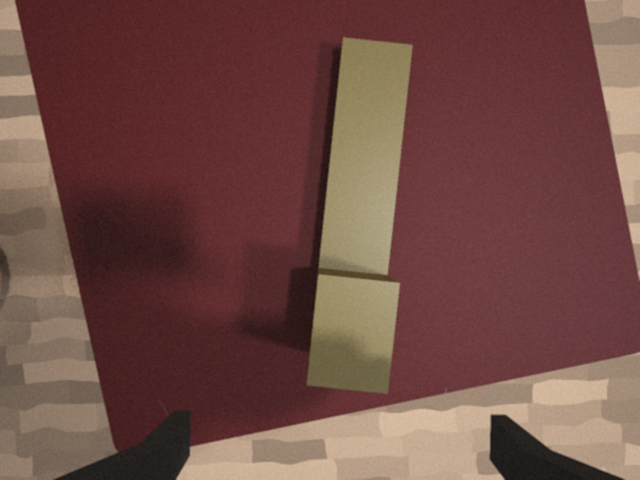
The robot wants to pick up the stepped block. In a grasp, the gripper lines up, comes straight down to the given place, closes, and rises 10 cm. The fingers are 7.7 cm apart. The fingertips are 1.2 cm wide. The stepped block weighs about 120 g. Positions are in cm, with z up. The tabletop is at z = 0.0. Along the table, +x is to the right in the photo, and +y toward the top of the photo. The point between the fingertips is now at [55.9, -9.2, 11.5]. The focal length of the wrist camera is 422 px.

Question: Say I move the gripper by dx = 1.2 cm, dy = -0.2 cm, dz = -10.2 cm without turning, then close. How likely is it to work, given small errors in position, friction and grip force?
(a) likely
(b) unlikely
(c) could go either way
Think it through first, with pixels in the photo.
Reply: Open fingertips: [277, 339] and [431, 341]
Their height above the table: 1.3 cm
Way in: clear.
The fingers overlap it by 3.4 cm from their tips.
Width at the pads: 3.4 cm
Once gripped, the pads press on it head-on.
Weight: about 120 g
Center of mass: [355, 249], 4.6 cm horizontally from the middle of where it's gripped
The pads can hold that.
Answer: a

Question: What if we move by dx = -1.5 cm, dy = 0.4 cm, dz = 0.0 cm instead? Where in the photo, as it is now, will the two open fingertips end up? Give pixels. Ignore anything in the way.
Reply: [132, 416] and [432, 420]

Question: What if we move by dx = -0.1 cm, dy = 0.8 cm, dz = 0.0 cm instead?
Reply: [183, 401] and [485, 405]

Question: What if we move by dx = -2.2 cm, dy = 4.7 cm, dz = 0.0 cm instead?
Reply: [102, 249] and [405, 253]

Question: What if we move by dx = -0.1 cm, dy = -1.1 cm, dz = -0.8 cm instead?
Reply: [194, 457] and [473, 461]

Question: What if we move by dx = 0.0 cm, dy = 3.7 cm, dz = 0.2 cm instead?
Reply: [187, 291] and [493, 295]

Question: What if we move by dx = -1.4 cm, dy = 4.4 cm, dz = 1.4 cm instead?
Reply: [105, 267] and [453, 272]

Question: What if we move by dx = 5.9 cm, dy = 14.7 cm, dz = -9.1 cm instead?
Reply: [374, 27] and [539, 30]

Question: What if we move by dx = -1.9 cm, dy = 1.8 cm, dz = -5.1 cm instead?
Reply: [180, 320] and [384, 323]
